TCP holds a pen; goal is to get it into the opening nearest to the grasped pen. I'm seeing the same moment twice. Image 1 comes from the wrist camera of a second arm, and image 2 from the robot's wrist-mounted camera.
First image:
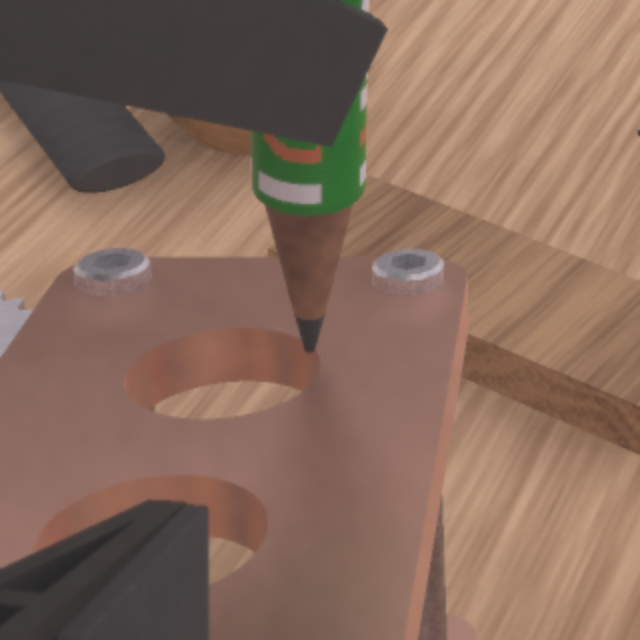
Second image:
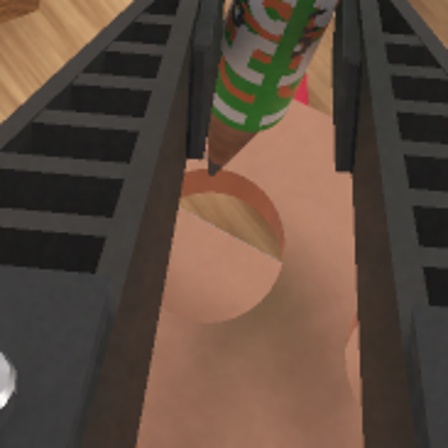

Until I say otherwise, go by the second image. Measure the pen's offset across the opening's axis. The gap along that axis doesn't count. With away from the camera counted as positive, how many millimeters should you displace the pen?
-7.5 mm
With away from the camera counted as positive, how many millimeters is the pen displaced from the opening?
7.5 mm
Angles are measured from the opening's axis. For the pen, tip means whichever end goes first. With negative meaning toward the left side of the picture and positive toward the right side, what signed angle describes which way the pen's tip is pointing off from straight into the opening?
-12°
